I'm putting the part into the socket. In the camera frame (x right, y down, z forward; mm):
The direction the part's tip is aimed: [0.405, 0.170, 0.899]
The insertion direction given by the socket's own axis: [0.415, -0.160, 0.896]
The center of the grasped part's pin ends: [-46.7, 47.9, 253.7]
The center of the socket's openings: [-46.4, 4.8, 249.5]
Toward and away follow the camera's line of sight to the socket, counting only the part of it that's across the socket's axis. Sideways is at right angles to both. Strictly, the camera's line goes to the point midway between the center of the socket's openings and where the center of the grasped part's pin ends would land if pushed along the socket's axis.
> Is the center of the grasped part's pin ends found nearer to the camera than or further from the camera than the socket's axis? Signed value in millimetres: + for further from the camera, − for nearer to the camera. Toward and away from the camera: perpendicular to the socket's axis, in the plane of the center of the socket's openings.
17.9
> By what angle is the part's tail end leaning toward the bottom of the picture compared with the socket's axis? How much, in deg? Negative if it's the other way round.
-17.3
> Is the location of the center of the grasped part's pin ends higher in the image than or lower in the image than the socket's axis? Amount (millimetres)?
39.3 mm lower
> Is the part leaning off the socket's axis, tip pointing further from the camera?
Yes
